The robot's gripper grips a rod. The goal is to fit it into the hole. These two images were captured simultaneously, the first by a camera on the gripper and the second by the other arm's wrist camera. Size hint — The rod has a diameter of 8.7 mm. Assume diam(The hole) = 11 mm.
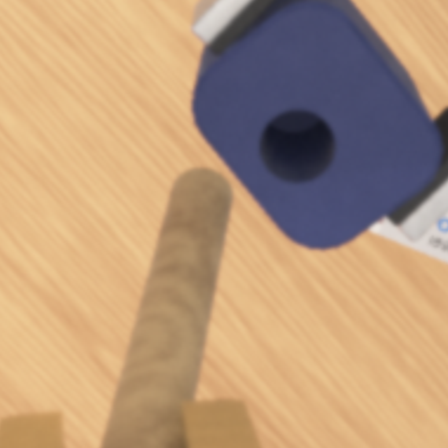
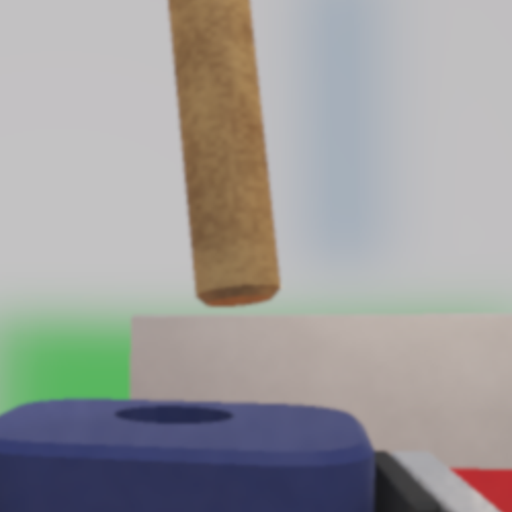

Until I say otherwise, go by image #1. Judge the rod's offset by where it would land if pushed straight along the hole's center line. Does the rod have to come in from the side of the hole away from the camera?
Yes

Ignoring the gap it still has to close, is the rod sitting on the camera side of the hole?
No

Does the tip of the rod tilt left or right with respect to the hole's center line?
Right

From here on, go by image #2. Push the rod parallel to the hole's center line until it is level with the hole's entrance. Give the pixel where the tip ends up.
[238, 397]

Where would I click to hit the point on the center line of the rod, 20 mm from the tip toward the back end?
[220, 115]

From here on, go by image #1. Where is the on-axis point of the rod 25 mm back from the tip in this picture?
[180, 286]

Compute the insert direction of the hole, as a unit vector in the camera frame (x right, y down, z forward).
[0.08, -0.28, 0.96]

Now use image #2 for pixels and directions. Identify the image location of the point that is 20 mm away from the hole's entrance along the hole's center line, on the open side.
[174, 196]

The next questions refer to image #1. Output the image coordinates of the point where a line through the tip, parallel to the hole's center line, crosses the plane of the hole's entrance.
[205, 172]

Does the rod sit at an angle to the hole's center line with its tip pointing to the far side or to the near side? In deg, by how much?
12 degrees to the near side

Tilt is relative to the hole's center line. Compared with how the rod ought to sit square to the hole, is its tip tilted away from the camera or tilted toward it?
Toward it

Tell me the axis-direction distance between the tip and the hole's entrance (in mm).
10.0

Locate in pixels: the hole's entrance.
[297, 146]

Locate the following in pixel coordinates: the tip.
[202, 191]

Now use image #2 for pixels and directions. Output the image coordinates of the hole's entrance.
[173, 414]

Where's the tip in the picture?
[239, 301]

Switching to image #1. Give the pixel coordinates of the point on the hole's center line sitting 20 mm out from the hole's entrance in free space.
[300, 185]
